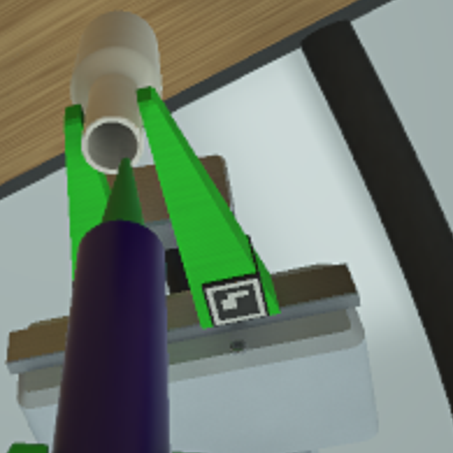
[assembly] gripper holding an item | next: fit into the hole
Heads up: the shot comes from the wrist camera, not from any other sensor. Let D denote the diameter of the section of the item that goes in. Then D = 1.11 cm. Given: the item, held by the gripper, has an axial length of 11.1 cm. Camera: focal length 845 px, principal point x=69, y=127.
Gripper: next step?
Swing the item's back end 7° to the near side, pivoting on its tip. Shift the item 3.3 mm left and 3.5 mm to the far side. Then push it straight in.
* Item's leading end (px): x=125, y=161
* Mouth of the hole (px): x=112, y=145
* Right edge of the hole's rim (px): x=138, y=146
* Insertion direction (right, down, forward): [0.07, -0.35, 0.93]
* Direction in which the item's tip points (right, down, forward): [0.08, -0.47, 0.88]
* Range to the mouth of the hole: 20.8 cm
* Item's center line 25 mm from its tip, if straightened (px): x=124, y=210
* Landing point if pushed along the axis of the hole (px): x=126, y=133
